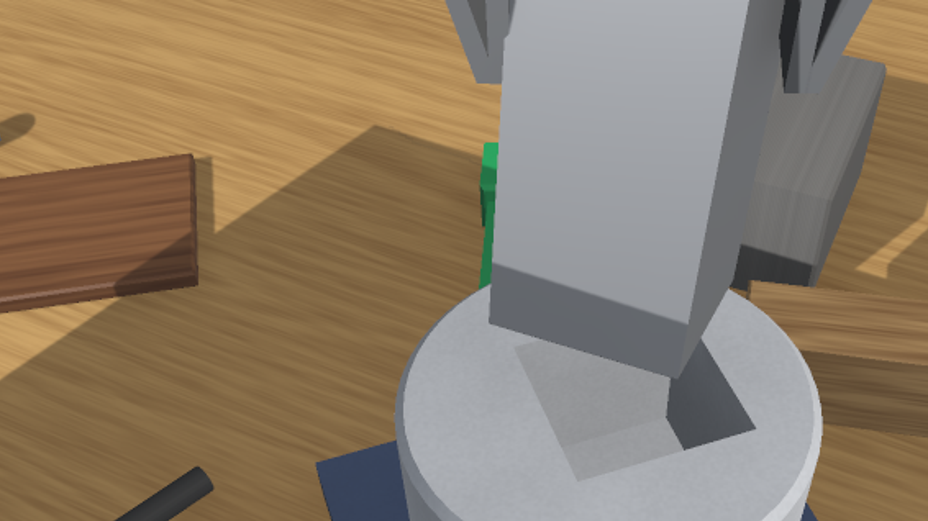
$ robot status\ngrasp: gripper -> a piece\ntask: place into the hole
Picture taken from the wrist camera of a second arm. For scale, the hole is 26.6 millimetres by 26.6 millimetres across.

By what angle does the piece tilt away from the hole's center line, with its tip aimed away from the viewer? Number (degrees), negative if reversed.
-11

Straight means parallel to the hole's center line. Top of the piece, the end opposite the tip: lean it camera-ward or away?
Camera-ward

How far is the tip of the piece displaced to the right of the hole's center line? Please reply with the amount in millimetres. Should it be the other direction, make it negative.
-3.0

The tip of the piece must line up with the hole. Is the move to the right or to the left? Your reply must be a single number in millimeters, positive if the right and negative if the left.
3.0

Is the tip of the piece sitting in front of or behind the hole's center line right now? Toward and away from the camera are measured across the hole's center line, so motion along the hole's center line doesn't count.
in front

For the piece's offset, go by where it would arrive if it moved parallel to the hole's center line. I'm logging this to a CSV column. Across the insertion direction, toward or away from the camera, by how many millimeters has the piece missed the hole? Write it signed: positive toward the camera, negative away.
0.6

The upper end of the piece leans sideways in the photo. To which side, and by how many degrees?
Right, 4°

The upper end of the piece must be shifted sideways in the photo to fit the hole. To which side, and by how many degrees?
Left, 4°
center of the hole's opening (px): x=631, y=386
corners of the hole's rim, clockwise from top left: x=513, y=347, x=678, y=302, x=756, y=429, x=577, y=481
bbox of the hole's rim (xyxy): [513, 302, 756, 481]
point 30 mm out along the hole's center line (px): x=643, y=225
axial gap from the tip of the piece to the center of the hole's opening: 17.2 mm
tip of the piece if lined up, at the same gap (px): x=637, y=300
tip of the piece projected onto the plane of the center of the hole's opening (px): x=610, y=388
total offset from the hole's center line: 3.0 mm
